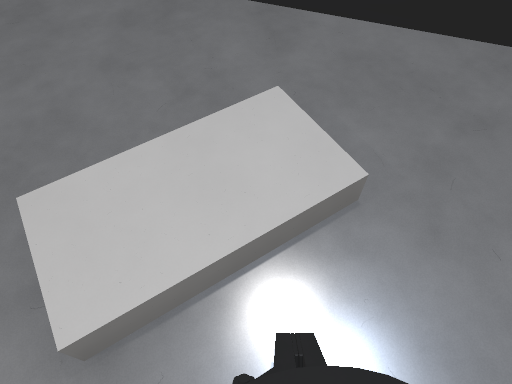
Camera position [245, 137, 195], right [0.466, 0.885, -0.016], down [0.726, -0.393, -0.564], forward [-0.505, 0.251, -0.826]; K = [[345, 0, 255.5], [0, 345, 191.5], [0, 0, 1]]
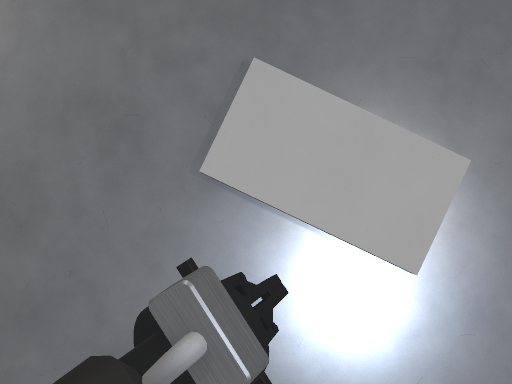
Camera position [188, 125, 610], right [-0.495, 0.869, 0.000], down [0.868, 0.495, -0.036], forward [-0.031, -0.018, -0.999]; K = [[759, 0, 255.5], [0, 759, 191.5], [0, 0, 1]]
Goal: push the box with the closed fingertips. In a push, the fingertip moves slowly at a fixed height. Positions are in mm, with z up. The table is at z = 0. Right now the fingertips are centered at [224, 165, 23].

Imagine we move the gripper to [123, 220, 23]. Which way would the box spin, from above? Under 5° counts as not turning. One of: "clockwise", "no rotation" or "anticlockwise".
anticlockwise

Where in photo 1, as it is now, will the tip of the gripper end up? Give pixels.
[285, 154]
